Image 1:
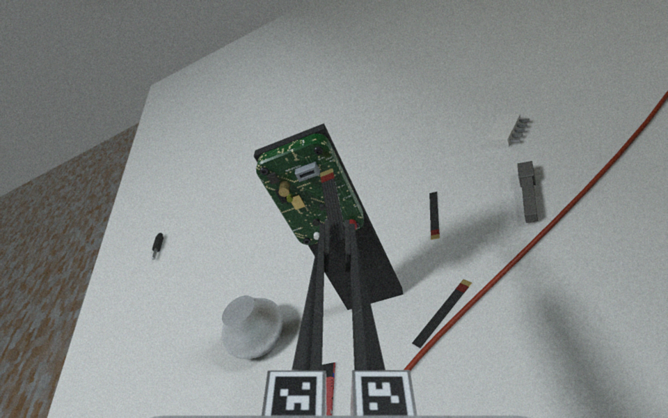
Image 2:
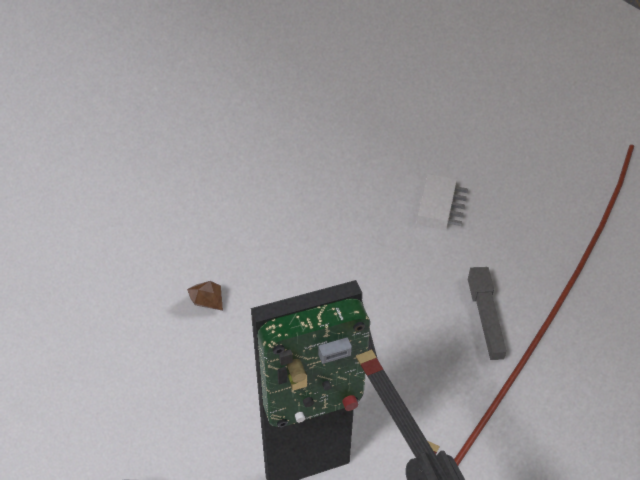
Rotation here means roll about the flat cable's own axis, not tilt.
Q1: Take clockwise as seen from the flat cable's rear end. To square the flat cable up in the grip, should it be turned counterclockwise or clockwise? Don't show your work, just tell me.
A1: clockwise
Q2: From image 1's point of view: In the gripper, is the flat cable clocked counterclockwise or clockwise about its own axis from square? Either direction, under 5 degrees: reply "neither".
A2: counterclockwise
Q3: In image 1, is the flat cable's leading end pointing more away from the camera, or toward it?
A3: away
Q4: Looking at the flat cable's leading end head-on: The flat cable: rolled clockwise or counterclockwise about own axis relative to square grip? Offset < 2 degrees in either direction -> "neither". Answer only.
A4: clockwise
